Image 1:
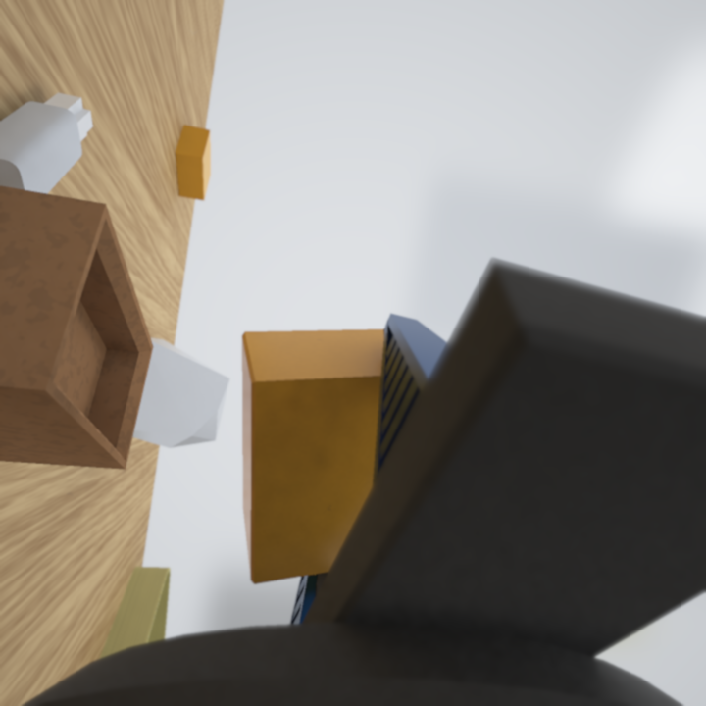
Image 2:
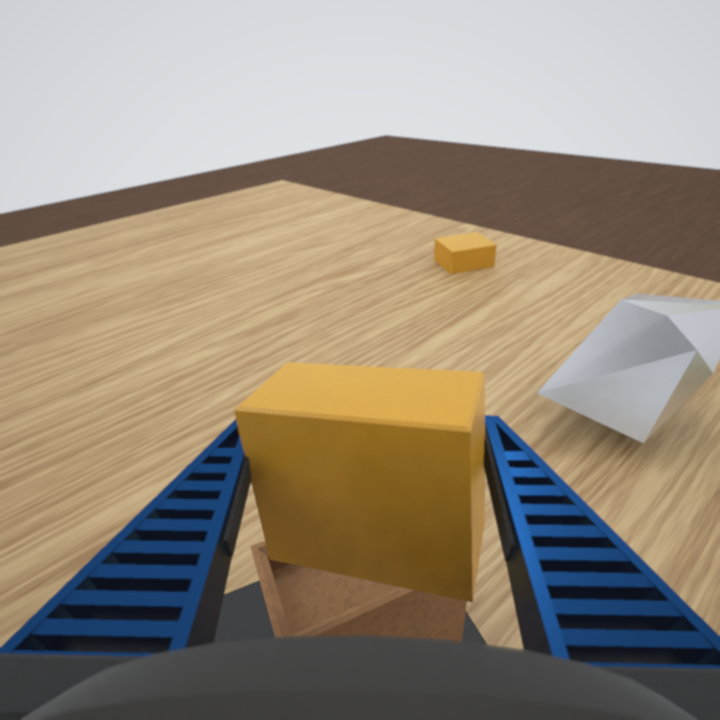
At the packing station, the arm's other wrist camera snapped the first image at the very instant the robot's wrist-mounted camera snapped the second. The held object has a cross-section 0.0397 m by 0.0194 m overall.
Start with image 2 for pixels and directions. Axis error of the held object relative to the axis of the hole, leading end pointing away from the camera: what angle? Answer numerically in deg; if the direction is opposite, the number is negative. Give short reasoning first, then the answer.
Leading end at [379, 543]
30 mm back along its center line: [364, 414]
If it were straight, that would be at [373, 431]
The difference has a component of 19.6 px further from the camera
At about 3.81 px/mm, that's 19.6 / 3.81 = 5.1 mm
Its back end leans asin(5.1 / 30) = 10° that way, so its leading end points nearer to the camera
=> -10
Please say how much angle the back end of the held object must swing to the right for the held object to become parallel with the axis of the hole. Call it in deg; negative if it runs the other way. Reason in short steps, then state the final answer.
Leading end at [379, 543]
30 mm back along its center line: [364, 414]
If it were straight, that would be at [373, 431]
The difference has a component of 7.7 px to the left
At about 5.79 px/mm, that's 7.7 / 5.79 = 1.3 mm
Its back end leans asin(1.3 / 30) = 2° that way, so its leading end points to the right
=> 2
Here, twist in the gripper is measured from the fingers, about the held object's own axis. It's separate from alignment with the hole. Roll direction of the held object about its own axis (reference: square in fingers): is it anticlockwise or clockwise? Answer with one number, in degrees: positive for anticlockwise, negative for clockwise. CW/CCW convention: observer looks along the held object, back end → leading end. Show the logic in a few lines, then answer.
Across its leading end, its midline runs from [294, 527] to [476, 560]
Square in the fingers, that would run from [285, 549] to [475, 537]
So it's rolled about 18° clockwise
=> -18
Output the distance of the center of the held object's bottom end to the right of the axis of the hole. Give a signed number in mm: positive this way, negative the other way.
5.0
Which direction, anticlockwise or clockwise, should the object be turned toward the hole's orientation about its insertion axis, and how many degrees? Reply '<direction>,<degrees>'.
anticlockwise,42
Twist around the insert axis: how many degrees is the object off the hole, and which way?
42°, clockwise
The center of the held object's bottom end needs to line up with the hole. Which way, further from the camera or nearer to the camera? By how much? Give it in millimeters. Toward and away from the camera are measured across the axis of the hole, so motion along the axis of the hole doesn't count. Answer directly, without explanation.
14.7 mm further
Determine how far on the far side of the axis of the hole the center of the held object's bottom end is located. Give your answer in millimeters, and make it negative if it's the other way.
-14.7
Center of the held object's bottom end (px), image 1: [246, 457]
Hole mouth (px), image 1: [117, 361]
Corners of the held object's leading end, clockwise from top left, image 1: [241, 335], [251, 383], [250, 580], [242, 507]
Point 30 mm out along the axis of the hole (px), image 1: [285, 379]
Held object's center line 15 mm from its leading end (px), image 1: [329, 449]
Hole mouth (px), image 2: [357, 554]
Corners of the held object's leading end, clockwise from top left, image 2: [311, 499], [481, 526], [469, 601], [273, 559]
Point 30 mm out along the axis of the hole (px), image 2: [350, 471]
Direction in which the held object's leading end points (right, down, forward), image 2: [0.10, 0.91, 0.39]
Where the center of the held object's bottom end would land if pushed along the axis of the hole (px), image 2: [382, 609]
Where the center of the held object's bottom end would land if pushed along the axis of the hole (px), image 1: [94, 446]
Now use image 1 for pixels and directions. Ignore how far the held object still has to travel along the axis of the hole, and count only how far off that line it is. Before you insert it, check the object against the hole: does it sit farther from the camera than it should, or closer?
Closer
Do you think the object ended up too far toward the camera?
Yes
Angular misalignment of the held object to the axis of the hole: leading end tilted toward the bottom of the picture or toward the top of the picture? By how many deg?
9 degrees down
